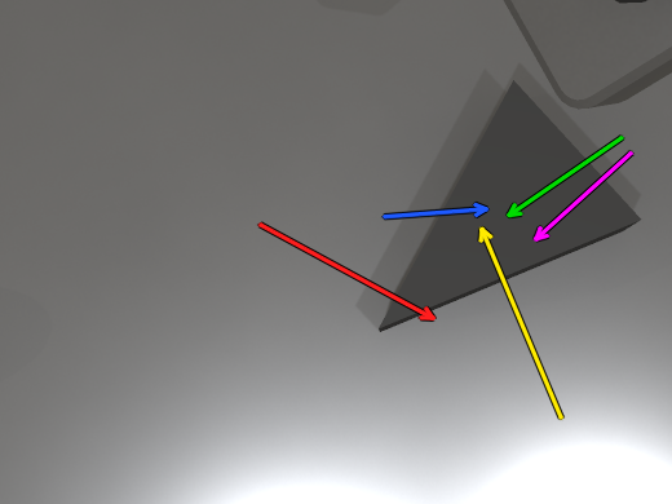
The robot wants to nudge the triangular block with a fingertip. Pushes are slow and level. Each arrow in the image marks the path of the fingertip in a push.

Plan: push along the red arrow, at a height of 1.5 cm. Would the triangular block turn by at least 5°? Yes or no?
Yes

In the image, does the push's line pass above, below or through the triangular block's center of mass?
Below it

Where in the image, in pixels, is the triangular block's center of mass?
(506, 215)

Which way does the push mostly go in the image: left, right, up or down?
right

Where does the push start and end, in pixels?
From (260, 224) to (432, 318)
